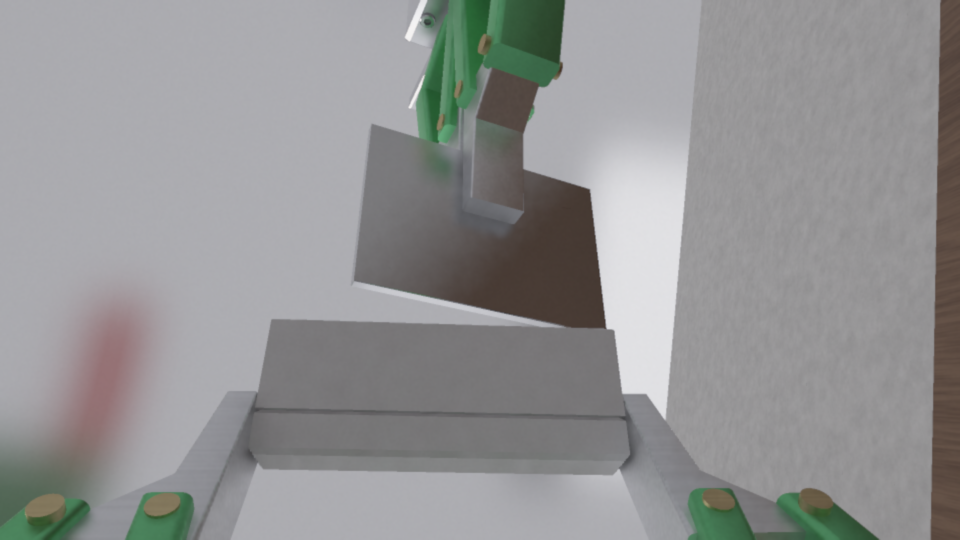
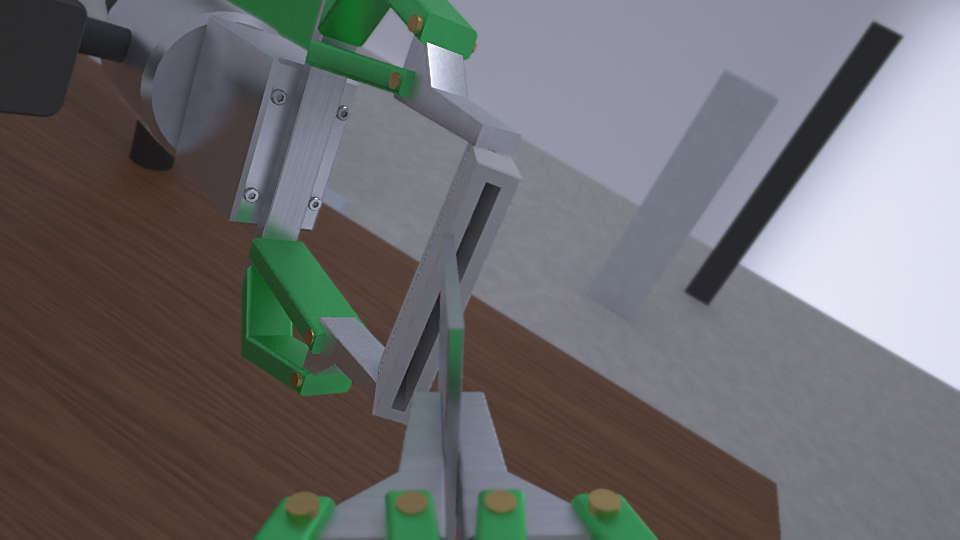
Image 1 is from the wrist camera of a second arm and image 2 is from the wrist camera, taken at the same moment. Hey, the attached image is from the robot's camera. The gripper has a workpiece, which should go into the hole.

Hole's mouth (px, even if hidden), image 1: (444, 335)
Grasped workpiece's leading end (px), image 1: (487, 312)
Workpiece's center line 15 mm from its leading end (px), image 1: (486, 255)
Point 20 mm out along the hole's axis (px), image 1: (447, 254)
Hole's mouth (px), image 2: (442, 304)
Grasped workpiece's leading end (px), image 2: (444, 358)
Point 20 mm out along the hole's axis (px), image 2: (445, 345)
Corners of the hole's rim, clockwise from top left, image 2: (486, 181), (501, 187), (404, 412), (390, 408)
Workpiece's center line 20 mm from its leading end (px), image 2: (446, 408)
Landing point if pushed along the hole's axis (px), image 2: (443, 342)
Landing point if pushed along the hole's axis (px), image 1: (487, 344)
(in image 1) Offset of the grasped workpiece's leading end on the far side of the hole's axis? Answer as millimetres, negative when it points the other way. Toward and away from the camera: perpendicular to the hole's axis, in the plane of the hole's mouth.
4
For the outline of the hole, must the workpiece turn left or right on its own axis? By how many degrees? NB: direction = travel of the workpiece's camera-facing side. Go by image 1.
Left, 20 degrees
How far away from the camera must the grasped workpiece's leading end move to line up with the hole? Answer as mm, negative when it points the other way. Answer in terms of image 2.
-10
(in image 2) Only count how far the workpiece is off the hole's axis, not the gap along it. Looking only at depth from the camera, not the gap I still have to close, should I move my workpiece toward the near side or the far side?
Toward the near side.
